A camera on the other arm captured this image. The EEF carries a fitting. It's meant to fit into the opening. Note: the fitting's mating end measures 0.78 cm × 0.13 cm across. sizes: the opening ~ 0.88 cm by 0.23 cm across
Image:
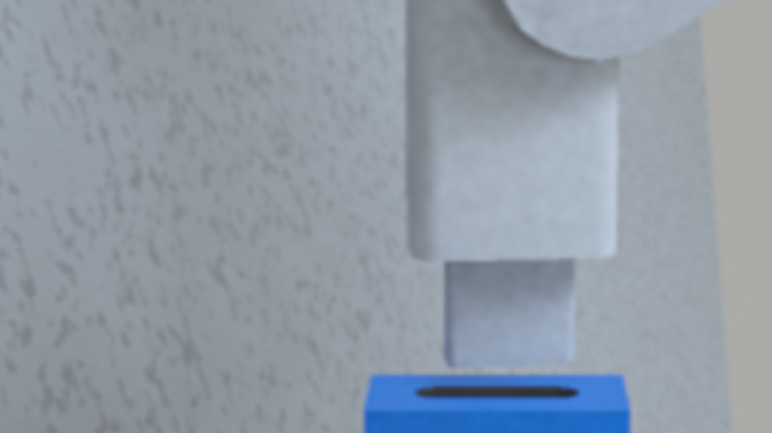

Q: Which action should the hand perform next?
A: Roll the fitting 9 degrees clockwise, as seen from its rear end. Move the fitting 0.7 mm to the left and 3.7 mm nearer to the camera. Then guide it straight in.
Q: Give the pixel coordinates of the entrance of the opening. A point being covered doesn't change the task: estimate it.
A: (497, 392)
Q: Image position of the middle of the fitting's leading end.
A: (509, 363)
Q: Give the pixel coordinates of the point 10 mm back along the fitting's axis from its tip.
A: (510, 197)
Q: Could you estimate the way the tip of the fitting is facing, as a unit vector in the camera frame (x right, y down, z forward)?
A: [-0.01, 0.98, 0.21]
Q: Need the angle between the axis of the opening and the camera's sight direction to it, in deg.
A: 76
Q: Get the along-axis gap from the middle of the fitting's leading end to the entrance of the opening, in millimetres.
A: 0.8
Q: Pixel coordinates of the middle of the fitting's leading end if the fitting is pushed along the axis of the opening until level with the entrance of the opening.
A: (509, 377)
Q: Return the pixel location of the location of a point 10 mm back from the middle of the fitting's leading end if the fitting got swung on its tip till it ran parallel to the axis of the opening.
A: (509, 197)
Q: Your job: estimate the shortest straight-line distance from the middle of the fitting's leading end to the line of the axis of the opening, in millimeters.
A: 3.8
